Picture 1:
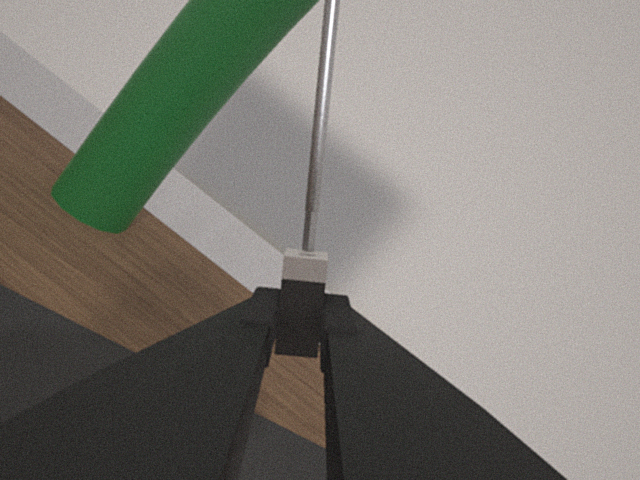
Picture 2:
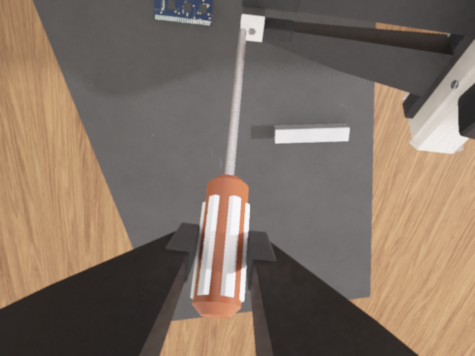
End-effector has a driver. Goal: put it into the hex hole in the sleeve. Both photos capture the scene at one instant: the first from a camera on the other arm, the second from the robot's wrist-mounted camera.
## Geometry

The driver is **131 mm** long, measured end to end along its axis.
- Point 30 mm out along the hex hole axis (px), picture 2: (246, 75)
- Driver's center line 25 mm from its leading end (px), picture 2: (239, 67)
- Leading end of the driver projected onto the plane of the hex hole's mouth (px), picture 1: (307, 251)
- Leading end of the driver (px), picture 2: (243, 30)
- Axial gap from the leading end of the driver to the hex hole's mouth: 0.2 mm
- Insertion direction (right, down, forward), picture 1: [-0.11, 0.98, 0.14]
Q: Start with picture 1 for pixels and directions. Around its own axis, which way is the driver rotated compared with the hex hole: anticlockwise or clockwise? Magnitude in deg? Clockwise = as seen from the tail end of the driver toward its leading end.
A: Unclear from this view: probably between 16.0 degrees clockwise and 17.0 degrees anticlockwise. I'd look again from closer, or from another side.
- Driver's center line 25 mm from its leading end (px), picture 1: (317, 149)
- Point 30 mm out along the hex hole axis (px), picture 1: (319, 128)
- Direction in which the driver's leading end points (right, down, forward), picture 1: [-0.10, 0.98, 0.16]
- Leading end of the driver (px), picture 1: (308, 250)
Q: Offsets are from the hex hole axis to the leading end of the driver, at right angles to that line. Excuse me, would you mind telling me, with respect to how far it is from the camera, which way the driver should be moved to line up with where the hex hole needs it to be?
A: Nearer the camera
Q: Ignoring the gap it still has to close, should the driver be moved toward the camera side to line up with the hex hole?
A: Yes
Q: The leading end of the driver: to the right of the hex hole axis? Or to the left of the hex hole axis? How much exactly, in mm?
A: 0.3 mm right
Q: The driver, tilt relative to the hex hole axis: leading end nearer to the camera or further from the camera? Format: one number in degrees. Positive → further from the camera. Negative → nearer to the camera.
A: 1.4
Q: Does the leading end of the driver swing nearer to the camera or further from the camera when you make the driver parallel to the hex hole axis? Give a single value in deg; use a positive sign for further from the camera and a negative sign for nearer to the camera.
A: -1.4
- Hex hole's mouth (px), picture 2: (251, 31)
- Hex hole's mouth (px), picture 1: (306, 254)
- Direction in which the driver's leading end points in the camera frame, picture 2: [0.06, -0.87, 0.49]
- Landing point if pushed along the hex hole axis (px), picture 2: (243, 30)
